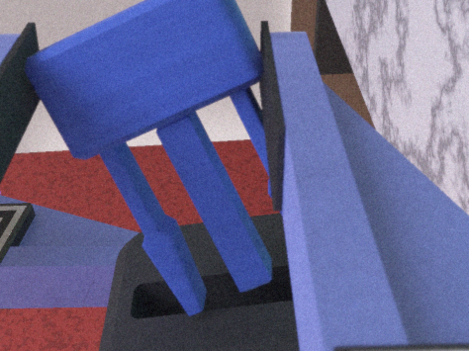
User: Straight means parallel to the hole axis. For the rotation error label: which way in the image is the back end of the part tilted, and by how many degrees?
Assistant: Left, 16°

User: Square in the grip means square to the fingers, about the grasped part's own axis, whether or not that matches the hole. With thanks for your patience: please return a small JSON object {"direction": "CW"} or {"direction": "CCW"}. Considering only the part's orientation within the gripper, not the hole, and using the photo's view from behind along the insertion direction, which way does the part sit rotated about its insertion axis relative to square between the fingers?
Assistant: {"direction": "CW"}

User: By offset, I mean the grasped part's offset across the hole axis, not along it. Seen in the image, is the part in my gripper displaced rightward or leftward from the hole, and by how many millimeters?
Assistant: Rightward, 6 mm

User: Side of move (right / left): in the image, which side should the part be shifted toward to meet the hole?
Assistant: Left

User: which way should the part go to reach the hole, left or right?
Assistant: left

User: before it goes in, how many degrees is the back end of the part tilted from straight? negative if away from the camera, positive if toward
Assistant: -16°

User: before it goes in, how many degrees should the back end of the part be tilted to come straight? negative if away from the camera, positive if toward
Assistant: +16°

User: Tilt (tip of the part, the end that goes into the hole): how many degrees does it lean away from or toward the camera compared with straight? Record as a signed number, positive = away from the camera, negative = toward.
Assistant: -16°

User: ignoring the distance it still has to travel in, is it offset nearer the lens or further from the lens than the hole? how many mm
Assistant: nearer the lens, 3 mm
